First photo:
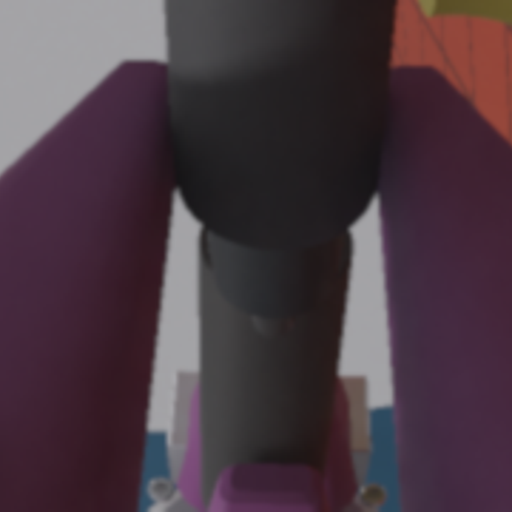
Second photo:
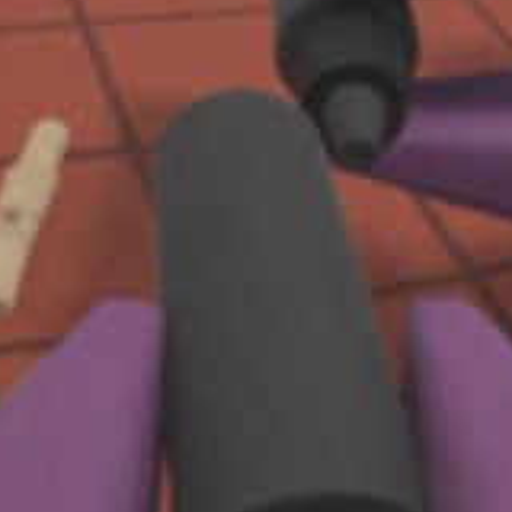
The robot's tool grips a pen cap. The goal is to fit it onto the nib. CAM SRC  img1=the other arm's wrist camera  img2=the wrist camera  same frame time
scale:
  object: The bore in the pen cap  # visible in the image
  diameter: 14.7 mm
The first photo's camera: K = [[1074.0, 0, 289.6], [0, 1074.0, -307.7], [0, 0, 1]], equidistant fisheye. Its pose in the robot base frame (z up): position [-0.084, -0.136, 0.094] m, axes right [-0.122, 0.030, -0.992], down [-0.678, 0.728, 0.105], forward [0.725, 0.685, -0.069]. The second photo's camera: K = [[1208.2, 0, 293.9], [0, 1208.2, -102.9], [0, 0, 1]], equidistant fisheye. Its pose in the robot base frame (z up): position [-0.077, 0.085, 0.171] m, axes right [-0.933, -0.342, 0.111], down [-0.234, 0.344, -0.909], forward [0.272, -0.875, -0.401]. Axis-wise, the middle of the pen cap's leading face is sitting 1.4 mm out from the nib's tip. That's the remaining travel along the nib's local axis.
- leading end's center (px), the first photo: (276, 240)
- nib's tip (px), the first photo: (273, 321)
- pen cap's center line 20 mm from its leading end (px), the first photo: (270, 344)
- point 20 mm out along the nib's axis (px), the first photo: (272, 408)
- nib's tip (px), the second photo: (359, 155)
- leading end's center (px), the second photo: (238, 163)
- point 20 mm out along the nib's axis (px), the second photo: (371, 265)
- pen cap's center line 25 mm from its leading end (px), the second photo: (262, 302)
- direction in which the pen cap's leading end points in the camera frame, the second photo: [-0.12, -0.29, 0.95]
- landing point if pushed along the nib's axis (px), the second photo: (239, 156)
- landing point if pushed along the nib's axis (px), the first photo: (276, 232)

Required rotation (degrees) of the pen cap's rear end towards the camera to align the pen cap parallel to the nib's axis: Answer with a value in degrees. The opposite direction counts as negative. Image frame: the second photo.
-1.2

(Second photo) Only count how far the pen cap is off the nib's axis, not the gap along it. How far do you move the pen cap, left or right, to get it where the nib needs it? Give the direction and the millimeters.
12.8 mm right

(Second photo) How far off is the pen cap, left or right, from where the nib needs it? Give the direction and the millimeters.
12.8 mm left

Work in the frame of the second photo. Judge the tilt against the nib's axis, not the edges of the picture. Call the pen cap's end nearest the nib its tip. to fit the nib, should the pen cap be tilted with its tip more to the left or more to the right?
right

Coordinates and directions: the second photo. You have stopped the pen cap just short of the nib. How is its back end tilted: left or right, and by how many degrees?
Right, 6.5°
